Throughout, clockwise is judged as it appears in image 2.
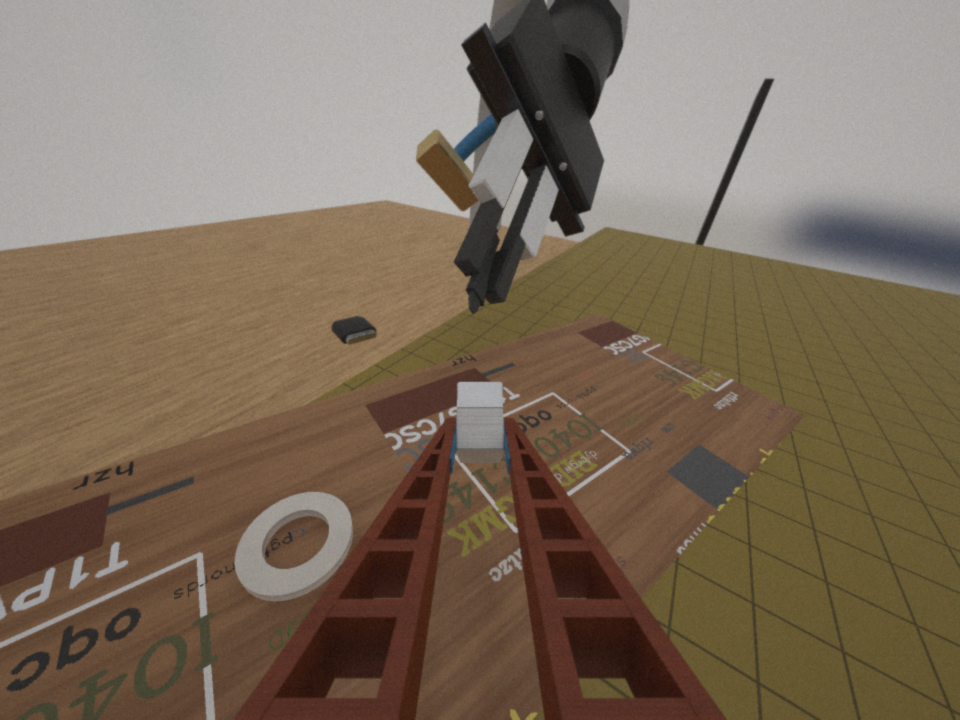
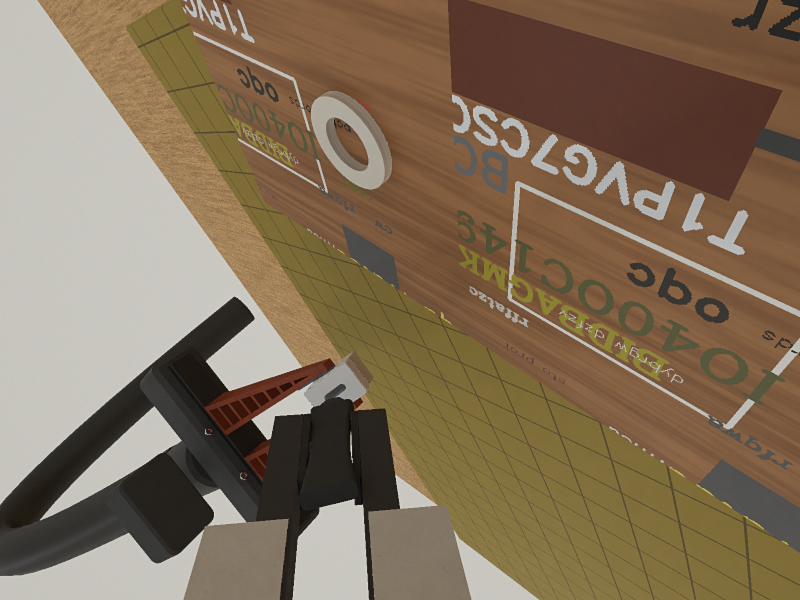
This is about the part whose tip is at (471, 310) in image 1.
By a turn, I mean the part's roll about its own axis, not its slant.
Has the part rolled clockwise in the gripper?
No

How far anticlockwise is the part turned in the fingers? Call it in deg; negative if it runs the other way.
10
